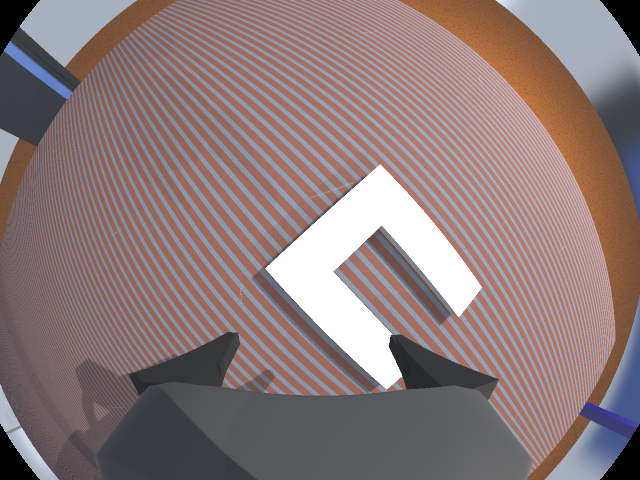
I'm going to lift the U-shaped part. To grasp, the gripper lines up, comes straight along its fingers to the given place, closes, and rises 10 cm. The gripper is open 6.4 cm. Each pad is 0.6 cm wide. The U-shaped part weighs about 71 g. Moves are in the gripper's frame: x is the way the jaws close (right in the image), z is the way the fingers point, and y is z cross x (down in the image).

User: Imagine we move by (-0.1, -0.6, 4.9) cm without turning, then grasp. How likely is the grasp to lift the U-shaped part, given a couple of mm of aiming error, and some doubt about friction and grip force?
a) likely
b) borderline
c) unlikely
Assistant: b
